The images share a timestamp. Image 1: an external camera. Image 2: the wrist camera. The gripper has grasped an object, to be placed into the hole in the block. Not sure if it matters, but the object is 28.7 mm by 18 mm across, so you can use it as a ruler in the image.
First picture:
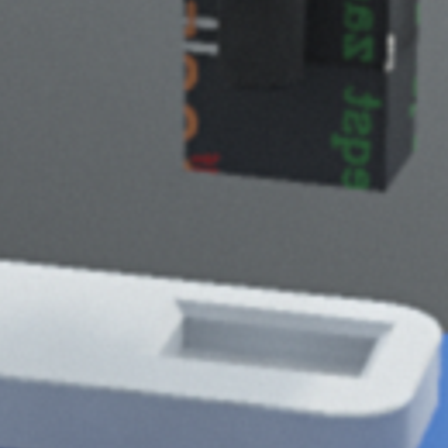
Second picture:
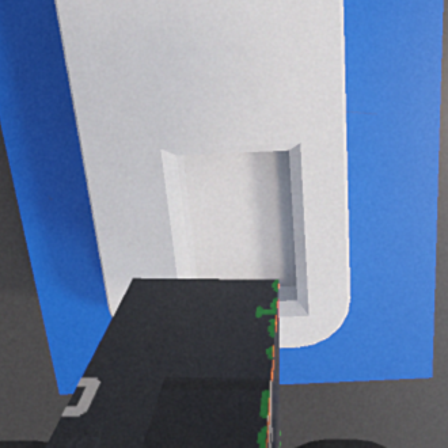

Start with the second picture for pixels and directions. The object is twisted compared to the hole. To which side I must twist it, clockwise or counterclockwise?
Counterclockwise

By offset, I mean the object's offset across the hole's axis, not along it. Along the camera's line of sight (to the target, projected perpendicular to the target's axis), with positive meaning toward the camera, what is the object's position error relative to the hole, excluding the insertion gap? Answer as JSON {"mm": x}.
{"mm": -4.8}
